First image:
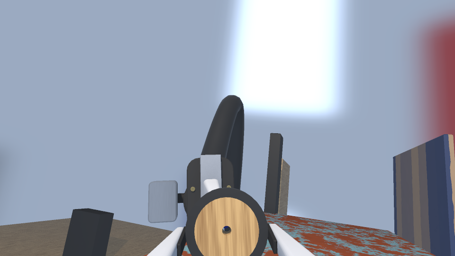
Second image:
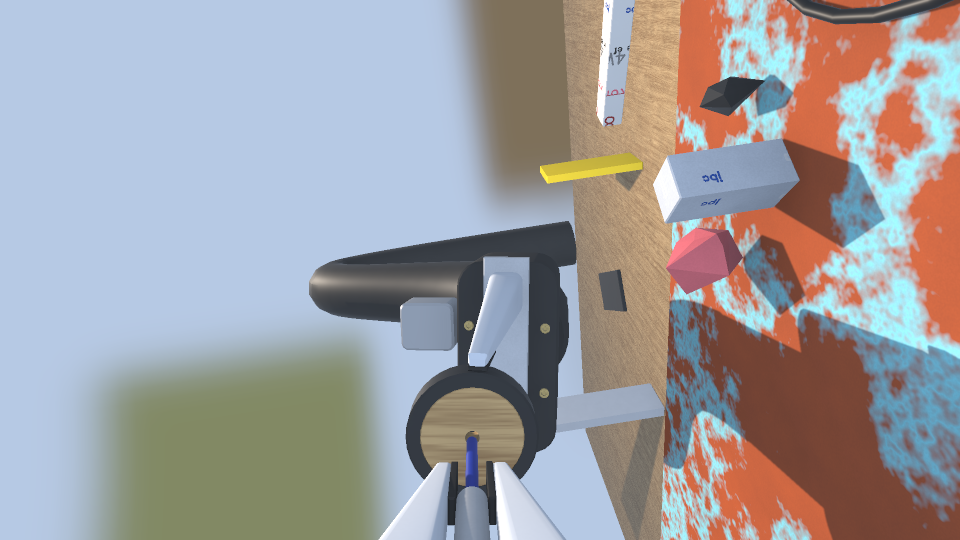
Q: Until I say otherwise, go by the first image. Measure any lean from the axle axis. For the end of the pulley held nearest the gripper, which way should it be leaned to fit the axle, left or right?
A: right

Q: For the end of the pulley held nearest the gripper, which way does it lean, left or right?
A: left
